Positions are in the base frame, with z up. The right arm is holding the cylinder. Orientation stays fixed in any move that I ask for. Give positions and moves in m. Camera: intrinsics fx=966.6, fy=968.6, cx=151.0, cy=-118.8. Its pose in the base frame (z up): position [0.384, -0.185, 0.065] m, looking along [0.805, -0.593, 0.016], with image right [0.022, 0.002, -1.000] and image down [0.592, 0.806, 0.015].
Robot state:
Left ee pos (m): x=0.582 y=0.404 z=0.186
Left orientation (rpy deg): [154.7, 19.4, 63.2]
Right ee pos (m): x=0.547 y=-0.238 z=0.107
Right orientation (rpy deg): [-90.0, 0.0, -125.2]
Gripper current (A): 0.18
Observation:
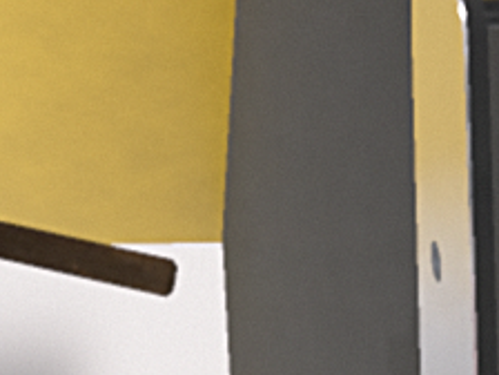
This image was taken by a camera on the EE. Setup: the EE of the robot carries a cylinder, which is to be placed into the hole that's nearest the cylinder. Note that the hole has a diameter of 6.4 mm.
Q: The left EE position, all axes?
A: x=0.582 y=0.404 z=0.186
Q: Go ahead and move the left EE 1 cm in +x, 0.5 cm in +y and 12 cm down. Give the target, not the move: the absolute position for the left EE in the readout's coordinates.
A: x=0.592 y=0.409 z=0.066
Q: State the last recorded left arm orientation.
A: [154.7, 19.4, 63.2]
